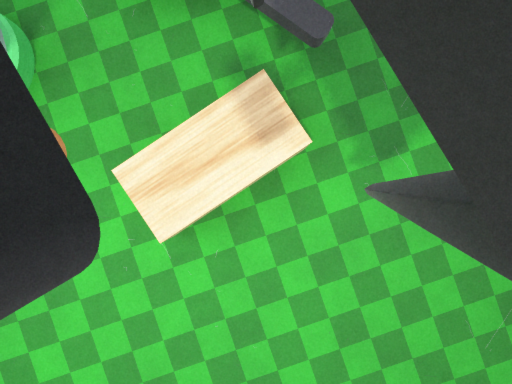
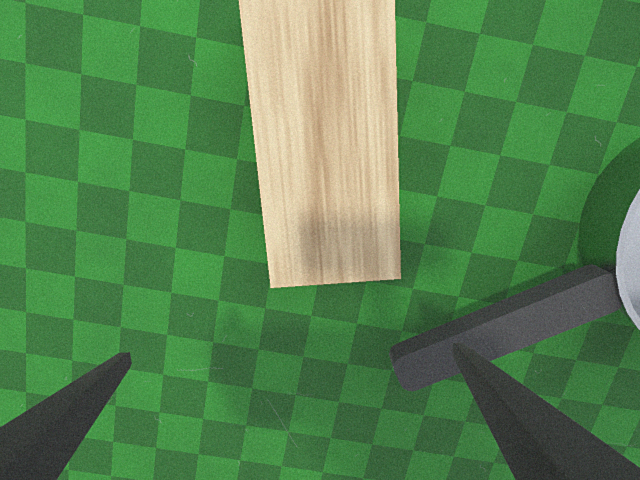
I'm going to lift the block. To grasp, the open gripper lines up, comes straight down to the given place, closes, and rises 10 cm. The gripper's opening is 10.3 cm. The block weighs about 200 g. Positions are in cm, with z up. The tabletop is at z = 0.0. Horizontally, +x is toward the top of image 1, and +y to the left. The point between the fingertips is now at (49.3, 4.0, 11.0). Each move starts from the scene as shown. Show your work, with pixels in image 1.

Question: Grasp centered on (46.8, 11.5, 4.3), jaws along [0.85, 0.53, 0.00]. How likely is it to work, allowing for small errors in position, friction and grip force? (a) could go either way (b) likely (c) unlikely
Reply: Open fingertips: (152, 100) and (228, 222)
Their height above the table: 4.3 cm
Way in: clear.
Between the pads: nothing. They close 0.5 cm short of it.
Answer: c

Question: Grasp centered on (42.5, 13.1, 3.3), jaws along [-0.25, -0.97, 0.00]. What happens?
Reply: Open fingertips: (106, 203) and (239, 237)
Their height above the table: 3.3 cm
Way in: clear.
The fingers overlap it by 0.5 cm from their tips.
They meet a corner or a slope.
That's too steep for friction to hold.
Answer: It slips out as the fingers close.

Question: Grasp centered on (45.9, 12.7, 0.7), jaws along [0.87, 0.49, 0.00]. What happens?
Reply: Open fingertips: (156, 123) and (217, 230)
Their height above the table: 0.7 cm
Way in: clear.
The fingers overlap it by 3.1 cm from their tips.
Width at the pads: 6.4 cm
Once gripped, the pads press on it head-on.
Weight: about 200 g
Center of mass: (215, 159), 2.9 cm horizontally from the middle of where it's gripped
The pads can hold that.
Answer: It's held firmly, and lifts cleanly.

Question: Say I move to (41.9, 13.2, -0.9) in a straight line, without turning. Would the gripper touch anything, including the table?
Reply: Path of the gripper's tip: (313, 96) to (184, 223)
Height above the table: 11.0 cm to -0.9 cm
After 10.3 cm, a finger hits the block at (179, 131).
Answer: Yes

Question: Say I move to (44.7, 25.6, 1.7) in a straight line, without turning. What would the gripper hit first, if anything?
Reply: Path of the gripper's tip: (313, 96) to (23, 191)
Height above the table: 11.0 cm to 1.7 cm
Nothing is in the way.
Answer: Nothing

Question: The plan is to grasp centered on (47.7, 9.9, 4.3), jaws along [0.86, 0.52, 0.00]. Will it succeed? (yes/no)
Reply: Open fingertips: (176, 88) and (250, 211)
Their height above the table: 4.3 cm
Way in: clear.
Between the pads: nothing. They close 0.5 cm short of it.
Answer: no

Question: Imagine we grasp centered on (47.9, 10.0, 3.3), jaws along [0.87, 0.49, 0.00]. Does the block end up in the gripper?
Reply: Open fingertips: (180, 89) and (248, 208)
Their height above the table: 3.3 cm
Way in: clear.
The fingers overlap it by 0.5 cm from their tips.
Width at the pads: 6.4 cm
Once gripped, the pads press on it about 5° from head-on.
Weight: about 200 g
Center of mass: (215, 159), 0.4 cm horizontally from the middle of where it's gripped
The pads can hold that.
Answer: Yes.

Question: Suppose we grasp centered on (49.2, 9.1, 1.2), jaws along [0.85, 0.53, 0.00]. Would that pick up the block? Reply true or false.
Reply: Open fingertips: (195, 83) and (261, 190)
Their height above the table: 1.2 cm
Way in: clear.
The fingers overlap it by 2.6 cm from their tips.
Width at the pads: 6.5 cm
Once gripped, the pads press on it about 5° from head-on.
Weight: about 200 g
Center of mass: (215, 159), 1.8 cm horizontally from the middle of where it's gripped
The pads can hold that.
Answer: true
